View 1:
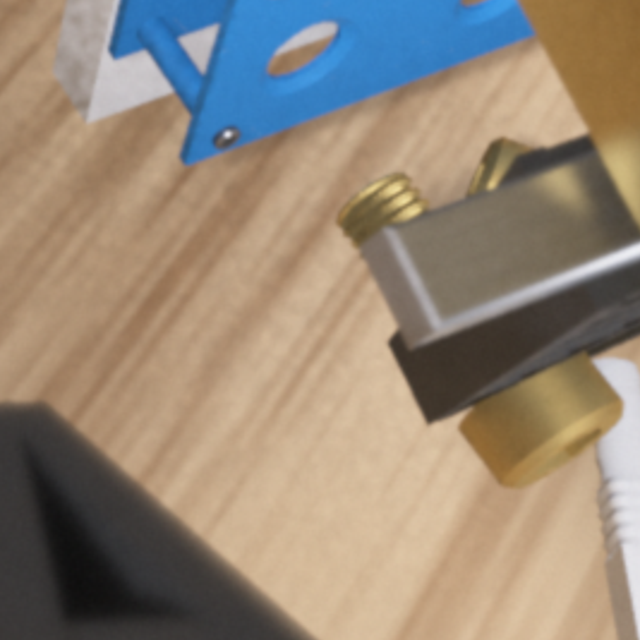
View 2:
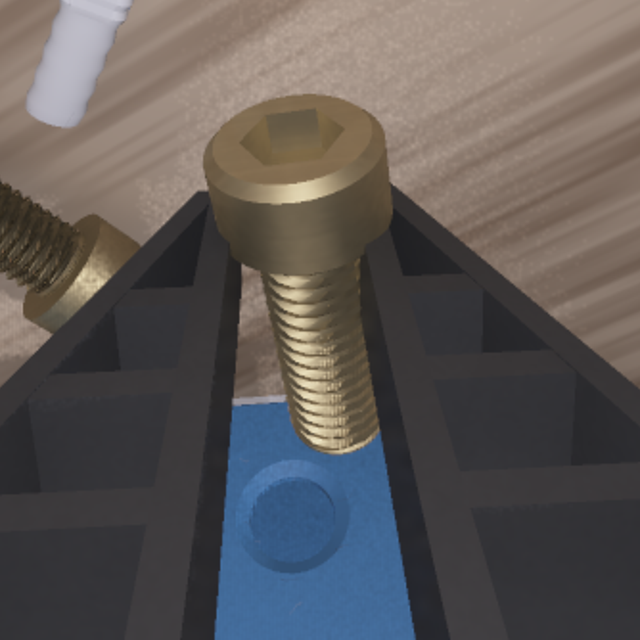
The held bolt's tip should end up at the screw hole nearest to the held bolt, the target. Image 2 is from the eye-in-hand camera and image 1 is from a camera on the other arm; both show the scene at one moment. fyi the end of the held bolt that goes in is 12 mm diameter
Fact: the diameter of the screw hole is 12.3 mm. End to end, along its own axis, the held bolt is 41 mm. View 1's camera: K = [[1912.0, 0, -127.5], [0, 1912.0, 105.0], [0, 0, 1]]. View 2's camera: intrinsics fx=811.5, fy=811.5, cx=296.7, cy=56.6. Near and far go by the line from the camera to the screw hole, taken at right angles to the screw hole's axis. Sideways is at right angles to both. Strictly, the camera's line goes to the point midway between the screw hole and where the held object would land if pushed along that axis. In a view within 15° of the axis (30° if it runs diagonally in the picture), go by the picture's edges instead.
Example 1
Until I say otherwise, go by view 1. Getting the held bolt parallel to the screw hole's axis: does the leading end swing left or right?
Right
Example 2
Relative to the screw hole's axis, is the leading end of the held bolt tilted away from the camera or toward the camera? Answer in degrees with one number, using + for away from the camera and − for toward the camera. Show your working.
If it were straight, the held bolt would be seen about 69° from end-on
It's seen about 74° from end-on
Its rear end leans 74 - 69 = 5° away from the camera, so its leading end points toward the camera
Answer: -5
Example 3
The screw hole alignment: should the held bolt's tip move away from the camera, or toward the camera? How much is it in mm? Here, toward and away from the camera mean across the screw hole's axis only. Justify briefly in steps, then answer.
View 1: leading end at [370, 198], screw hole at [308, 57]
View 2: leading end at [338, 414], screw hole at [292, 513]
Let g be the gap along the axis, d the offset away from view 1's camera, and s the offset to the right in view 1
s ≈ -4.6 mm
In view 1 it looks 20.2 mm out along the axis: 0.9 g + 0.43 d = 20.2
In view 2 it looks 9.8 mm out along the axis: 0.5 g + 0.77 d - 0.4 s = 9.8
Solving: g = 25.4 mm, d = -6.1 mm
Answer: Away, 6.1 mm
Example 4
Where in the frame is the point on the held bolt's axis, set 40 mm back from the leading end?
[561, 443]
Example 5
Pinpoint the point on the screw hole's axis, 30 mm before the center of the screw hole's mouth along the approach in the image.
[427, 217]
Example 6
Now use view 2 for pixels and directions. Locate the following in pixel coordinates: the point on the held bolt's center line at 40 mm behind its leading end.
[293, 146]
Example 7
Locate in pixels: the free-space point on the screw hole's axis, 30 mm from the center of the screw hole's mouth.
[276, 375]
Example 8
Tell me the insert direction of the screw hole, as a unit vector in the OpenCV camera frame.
[0.06, 0.86, 0.51]
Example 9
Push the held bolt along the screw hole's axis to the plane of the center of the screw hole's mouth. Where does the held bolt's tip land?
[345, 530]
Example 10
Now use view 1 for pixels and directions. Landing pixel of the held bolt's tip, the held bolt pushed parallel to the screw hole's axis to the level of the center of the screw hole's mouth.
[269, 60]
